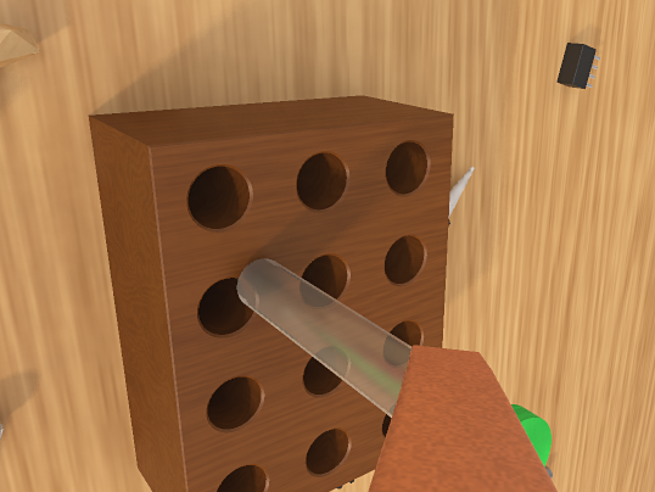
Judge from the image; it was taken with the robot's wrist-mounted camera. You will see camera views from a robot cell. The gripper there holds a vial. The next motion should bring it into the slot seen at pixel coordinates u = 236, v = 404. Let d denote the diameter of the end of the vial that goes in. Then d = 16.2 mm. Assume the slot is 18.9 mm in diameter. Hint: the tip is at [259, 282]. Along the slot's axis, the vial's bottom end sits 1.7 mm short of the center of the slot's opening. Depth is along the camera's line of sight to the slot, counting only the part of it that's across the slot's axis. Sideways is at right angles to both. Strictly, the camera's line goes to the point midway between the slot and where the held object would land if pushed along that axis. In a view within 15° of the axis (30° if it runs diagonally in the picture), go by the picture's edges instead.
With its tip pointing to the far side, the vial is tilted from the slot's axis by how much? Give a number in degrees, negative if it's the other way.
0
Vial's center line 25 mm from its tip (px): [299, 310]
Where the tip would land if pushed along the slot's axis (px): [257, 280]
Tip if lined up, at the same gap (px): [238, 406]
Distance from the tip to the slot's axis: 43.0 mm
